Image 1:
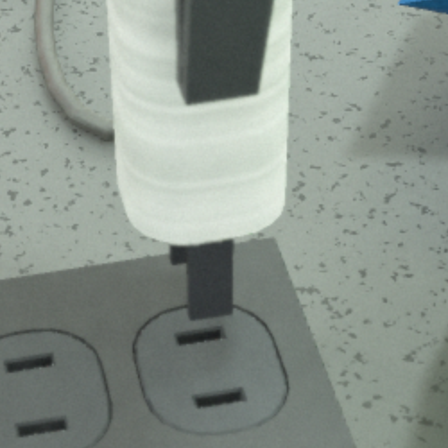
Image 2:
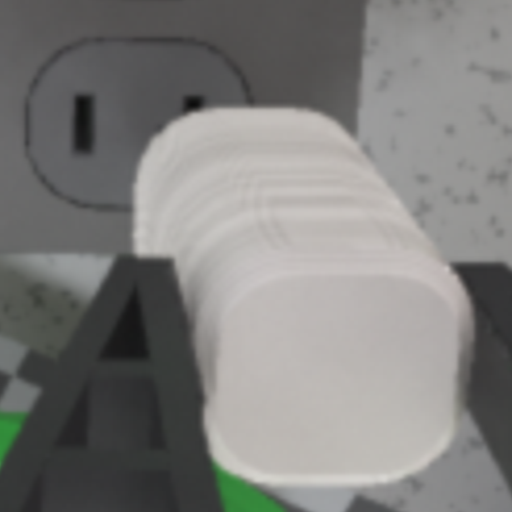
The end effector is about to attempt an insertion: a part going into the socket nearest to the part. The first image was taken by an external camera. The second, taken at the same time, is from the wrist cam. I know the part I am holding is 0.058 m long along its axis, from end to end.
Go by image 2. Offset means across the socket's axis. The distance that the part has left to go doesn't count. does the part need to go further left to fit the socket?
yes

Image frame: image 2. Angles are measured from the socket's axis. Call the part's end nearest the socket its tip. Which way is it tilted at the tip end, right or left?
left

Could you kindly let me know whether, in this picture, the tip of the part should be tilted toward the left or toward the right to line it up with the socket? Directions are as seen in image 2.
The tip should be tilted toward the right.

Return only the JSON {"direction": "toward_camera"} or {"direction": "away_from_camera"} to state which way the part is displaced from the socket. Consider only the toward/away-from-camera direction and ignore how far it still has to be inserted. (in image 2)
{"direction": "away_from_camera"}

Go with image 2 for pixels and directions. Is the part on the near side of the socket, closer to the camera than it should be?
No

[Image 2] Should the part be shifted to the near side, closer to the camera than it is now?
Yes
